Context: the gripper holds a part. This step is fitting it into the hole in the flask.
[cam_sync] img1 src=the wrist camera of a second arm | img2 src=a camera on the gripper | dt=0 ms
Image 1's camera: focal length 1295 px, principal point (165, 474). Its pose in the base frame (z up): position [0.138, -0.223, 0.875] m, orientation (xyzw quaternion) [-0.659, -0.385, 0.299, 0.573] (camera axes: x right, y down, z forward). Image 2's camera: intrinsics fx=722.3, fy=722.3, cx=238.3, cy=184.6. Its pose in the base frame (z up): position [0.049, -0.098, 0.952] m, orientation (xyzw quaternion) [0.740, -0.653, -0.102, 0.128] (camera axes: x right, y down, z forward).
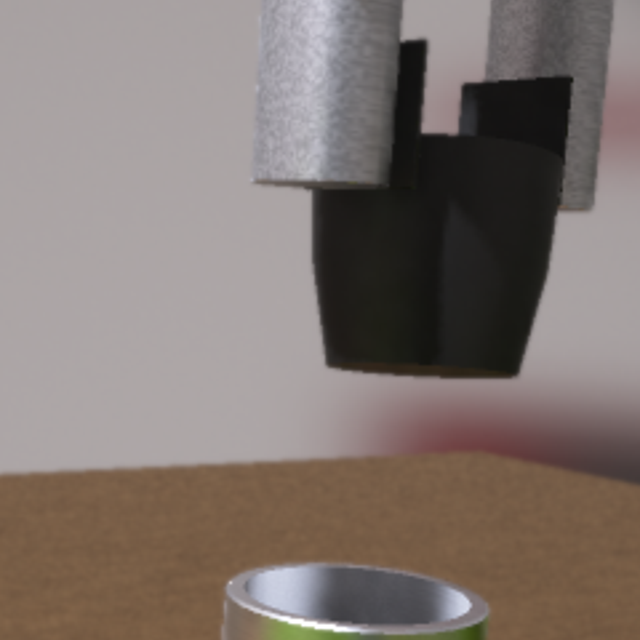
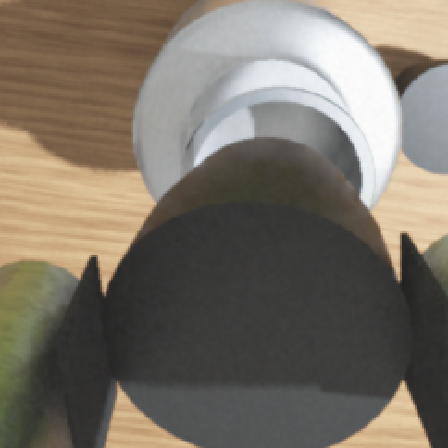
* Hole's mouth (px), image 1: (355, 593)
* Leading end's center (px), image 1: (420, 371)
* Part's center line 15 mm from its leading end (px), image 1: (429, 254)
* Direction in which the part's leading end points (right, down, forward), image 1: [-0.07, 1.00, 0.03]
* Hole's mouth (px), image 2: (277, 184)
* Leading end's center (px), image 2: (266, 221)
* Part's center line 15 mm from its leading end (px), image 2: (260, 281)
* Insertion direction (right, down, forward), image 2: [-0.02, -0.32, 0.95]
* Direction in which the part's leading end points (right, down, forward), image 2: [0.09, -0.41, 0.91]
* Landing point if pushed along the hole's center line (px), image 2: (257, 157)
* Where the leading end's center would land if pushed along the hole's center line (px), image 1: (402, 598)
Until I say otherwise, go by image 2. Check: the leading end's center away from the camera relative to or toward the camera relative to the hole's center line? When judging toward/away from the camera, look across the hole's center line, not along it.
Toward
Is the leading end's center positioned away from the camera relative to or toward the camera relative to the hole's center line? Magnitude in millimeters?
6 mm toward
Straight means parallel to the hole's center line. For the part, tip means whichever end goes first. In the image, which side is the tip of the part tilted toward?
Right
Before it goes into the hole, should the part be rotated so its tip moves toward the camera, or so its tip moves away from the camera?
It should be rotated so its tip moves away from the camera.
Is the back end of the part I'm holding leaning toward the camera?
No.
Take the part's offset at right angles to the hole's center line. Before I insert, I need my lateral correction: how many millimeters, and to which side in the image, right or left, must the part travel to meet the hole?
3 mm, right
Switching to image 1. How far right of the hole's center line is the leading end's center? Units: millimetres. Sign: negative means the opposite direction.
6
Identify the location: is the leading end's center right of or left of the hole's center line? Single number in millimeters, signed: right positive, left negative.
6
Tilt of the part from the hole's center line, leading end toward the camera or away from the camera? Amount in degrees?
8° toward
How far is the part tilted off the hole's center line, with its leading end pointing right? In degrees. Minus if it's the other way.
0
